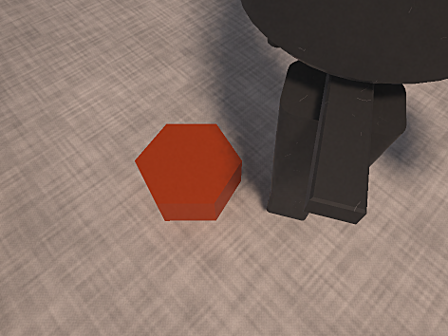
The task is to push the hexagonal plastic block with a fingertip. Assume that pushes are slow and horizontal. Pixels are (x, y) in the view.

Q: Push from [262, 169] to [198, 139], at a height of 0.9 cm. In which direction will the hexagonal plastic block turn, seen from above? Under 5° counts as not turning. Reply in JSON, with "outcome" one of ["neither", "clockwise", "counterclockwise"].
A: {"outcome": "counterclockwise"}
